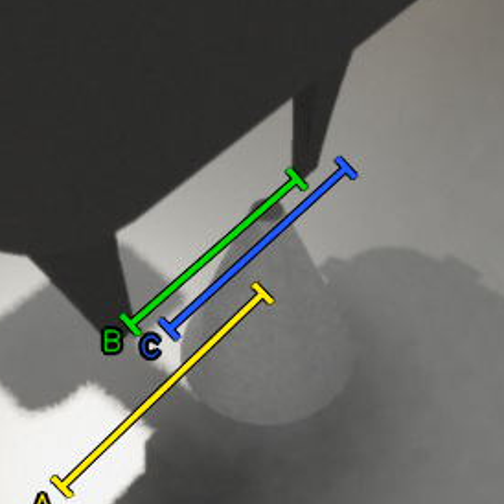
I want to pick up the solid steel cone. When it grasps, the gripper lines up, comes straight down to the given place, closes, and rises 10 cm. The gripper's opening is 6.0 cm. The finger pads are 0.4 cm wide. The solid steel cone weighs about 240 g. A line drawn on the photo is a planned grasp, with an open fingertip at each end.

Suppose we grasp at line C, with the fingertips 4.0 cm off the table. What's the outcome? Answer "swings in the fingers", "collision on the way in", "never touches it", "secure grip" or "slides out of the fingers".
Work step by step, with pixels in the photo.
Open fingertips: (169, 329) and (346, 167)
Way in: clear.
The fingers overlap it by 1.0 cm from their tips.
Width at the pads: 1.3 cm
Once gripped, the pads press on it about 20° from head-on.
Weight: about 240 g
Center of mass: (267, 313), 0.1 cm horizontally from the middle of where it's gripped
The pads can hold that.
Answer: secure grip
